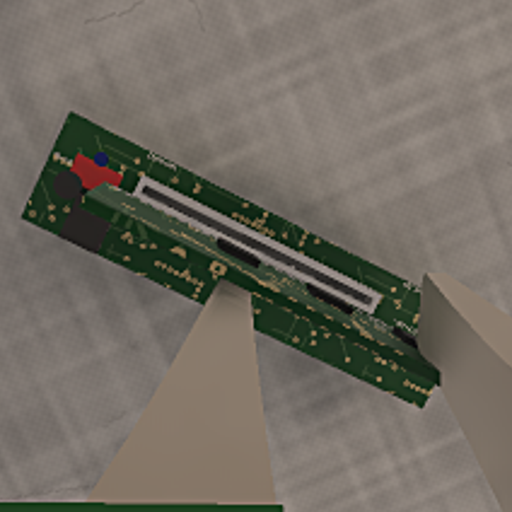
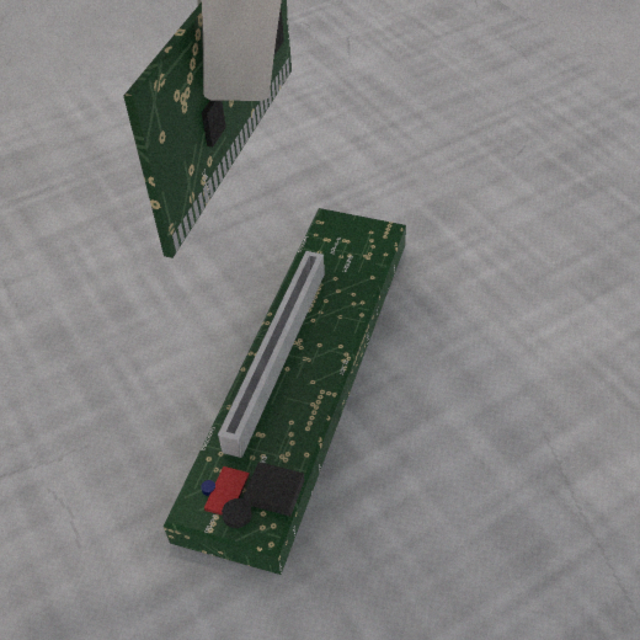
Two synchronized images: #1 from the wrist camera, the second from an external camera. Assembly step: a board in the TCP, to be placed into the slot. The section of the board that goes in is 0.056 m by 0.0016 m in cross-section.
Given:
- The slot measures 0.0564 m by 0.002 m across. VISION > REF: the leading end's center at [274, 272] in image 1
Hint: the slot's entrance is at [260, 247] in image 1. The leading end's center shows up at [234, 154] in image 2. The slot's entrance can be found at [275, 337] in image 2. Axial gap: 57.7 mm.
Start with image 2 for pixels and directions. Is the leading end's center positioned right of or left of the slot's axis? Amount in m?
left, 0.0030 m
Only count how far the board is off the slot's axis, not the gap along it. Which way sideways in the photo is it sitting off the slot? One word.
left
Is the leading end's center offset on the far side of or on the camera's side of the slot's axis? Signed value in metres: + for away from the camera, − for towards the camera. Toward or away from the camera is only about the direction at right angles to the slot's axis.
-0.0042
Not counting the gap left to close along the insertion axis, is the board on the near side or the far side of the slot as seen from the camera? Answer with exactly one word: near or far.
near
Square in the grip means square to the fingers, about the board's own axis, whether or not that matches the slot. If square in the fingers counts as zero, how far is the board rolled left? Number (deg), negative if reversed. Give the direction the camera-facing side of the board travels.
25.9
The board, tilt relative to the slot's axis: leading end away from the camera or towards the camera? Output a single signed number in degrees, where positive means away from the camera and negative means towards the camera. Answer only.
0.0
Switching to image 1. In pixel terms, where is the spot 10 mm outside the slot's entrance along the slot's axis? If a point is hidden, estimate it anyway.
[265, 253]
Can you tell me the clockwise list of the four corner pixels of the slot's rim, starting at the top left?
[146, 185], [372, 297], [368, 305], [142, 194]
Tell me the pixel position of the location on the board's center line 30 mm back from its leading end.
[306, 311]
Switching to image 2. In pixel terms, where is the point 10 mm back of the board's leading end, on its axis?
[228, 108]
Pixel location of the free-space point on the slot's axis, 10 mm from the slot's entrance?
[271, 309]
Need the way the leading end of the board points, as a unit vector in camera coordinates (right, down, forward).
[0.01, 0.65, 0.76]
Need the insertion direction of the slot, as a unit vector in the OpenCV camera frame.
[0.01, 0.65, 0.76]
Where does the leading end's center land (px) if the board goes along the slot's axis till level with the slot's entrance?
[264, 352]
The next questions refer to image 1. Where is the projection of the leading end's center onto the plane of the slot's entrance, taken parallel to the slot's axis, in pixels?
[241, 233]
